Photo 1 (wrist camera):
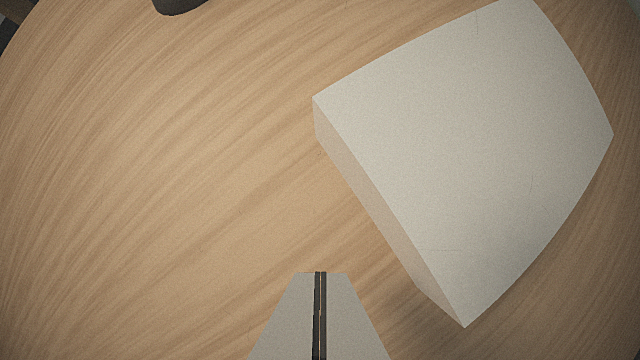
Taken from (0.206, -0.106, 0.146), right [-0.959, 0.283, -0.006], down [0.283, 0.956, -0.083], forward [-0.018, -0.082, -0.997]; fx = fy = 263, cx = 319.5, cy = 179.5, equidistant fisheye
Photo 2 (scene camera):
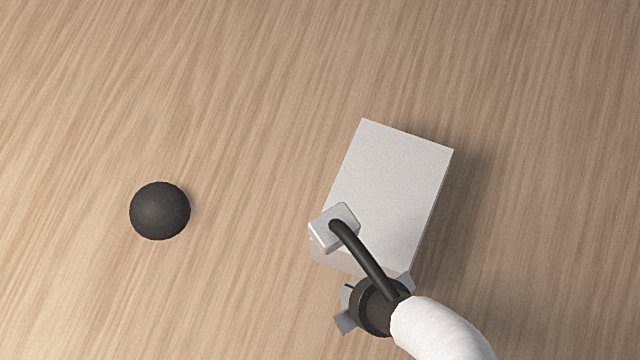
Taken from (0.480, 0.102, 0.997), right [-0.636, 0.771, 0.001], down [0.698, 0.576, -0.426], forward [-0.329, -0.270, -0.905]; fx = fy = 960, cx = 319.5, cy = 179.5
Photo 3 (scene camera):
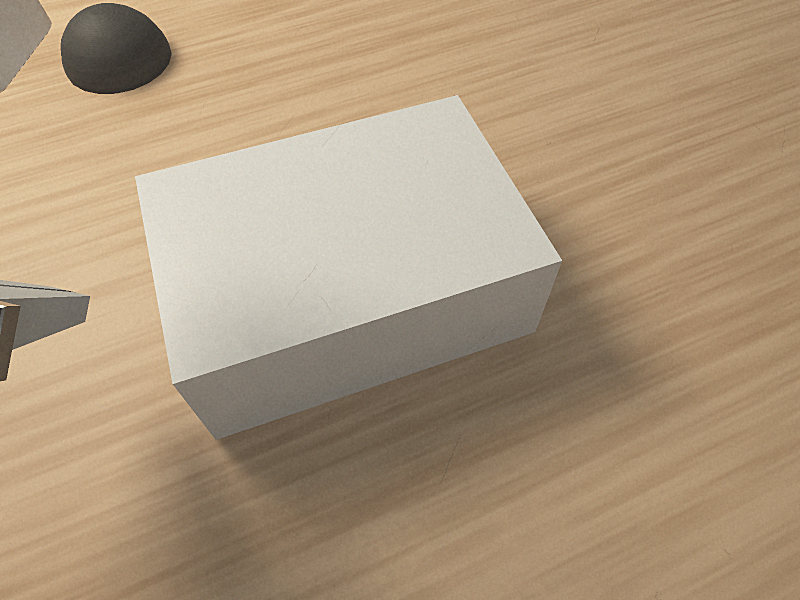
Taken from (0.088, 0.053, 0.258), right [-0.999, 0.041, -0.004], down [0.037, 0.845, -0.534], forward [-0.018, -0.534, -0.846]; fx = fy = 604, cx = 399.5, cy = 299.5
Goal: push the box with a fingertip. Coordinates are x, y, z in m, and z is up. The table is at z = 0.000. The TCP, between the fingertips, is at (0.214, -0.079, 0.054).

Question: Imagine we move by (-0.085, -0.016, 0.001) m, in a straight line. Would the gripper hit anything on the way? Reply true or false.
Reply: true

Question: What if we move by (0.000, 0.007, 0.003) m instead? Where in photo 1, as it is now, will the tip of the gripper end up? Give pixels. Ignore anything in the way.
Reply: (326, 301)
